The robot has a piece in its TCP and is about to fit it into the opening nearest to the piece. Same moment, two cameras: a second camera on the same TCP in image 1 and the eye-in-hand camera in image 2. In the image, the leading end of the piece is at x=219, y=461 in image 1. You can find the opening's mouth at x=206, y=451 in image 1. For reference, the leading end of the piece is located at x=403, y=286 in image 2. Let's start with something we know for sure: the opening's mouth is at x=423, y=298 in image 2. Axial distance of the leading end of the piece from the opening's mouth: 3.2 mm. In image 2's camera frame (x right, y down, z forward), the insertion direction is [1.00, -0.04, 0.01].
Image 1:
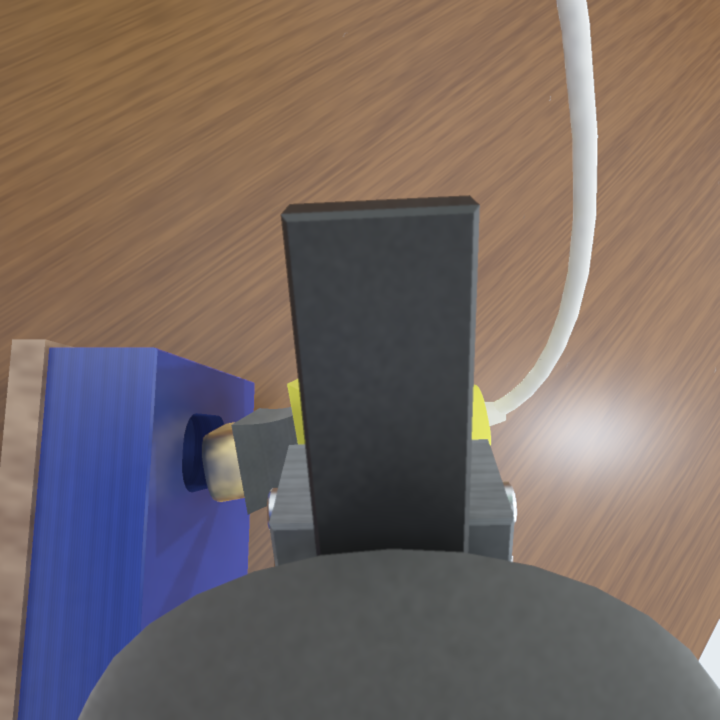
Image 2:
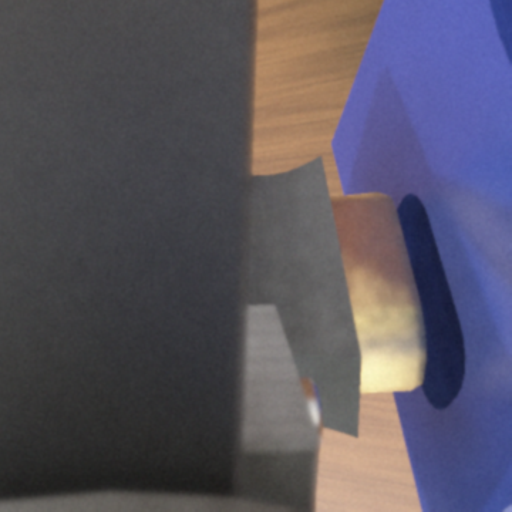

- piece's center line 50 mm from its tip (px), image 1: x=421, y=425
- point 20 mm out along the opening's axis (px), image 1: x=287, y=452
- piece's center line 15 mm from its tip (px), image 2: x=292, y=295
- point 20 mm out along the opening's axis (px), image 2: x=279, y=304
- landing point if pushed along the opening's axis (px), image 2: x=426, y=285
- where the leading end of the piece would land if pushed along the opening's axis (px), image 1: x=207, y=461
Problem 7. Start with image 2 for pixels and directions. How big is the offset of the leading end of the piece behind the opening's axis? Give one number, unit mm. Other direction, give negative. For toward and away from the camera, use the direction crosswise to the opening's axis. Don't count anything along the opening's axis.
-1.7
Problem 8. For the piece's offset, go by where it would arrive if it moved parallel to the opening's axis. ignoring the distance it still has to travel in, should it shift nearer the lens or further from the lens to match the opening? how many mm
further from the lens, 1.7 mm
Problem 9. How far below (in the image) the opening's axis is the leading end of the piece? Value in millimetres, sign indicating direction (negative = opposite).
-1.7
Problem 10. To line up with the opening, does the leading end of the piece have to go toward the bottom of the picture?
yes
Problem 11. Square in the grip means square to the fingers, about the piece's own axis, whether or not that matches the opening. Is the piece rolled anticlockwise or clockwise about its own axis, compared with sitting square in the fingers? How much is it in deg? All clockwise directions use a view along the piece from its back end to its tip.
clockwise, 23°
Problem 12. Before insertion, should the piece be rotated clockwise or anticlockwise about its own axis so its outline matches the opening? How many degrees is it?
clockwise, 9°
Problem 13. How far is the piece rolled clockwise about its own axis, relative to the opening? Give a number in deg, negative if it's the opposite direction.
-9
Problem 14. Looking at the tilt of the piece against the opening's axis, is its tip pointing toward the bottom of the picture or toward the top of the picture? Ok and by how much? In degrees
up, 2°
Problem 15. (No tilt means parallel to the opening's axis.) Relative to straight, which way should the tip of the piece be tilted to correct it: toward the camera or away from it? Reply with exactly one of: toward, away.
away
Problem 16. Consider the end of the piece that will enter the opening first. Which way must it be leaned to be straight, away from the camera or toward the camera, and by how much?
Away from the camera, 11°
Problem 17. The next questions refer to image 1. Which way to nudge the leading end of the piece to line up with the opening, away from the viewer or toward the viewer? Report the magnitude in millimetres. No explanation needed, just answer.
toward, 0.9 mm
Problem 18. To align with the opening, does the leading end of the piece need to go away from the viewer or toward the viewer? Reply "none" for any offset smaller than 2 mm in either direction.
none
